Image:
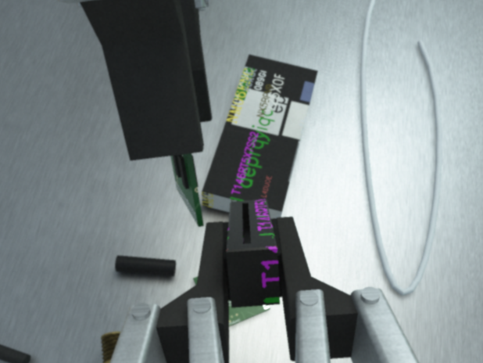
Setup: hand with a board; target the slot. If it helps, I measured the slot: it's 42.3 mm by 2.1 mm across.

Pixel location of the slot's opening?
(246, 220)
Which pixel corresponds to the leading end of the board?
(188, 205)
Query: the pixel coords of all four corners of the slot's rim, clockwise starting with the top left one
(242, 203), (248, 202), (251, 243), (243, 243)
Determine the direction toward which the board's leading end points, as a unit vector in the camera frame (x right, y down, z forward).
[0.11, 0.89, 0.43]
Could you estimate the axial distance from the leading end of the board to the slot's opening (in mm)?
2.6
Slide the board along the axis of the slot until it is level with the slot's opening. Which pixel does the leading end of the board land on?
(189, 213)
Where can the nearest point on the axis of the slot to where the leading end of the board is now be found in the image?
(245, 211)
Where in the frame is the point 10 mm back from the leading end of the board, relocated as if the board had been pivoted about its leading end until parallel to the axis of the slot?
(185, 174)
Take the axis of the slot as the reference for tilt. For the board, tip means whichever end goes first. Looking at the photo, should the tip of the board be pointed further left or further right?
It should be pointed further left.
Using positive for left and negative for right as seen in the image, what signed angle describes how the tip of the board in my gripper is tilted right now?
-3°
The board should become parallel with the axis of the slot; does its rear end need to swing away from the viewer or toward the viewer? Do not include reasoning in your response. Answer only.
away
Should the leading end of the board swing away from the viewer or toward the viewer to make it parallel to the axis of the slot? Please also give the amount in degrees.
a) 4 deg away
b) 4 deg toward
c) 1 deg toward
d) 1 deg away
b
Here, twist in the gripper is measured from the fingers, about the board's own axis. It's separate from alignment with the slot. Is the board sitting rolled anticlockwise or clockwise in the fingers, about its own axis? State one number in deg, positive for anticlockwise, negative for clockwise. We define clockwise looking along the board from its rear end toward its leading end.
15
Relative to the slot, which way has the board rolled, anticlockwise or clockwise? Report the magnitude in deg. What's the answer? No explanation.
15 deg anticlockwise
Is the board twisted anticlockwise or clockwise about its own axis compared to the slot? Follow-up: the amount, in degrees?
15 deg anticlockwise
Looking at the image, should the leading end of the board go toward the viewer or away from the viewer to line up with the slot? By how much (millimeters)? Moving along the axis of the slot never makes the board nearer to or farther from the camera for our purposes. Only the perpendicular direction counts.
13.4 mm toward
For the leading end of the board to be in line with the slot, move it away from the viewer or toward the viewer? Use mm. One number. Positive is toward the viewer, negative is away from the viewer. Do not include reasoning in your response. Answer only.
13.4
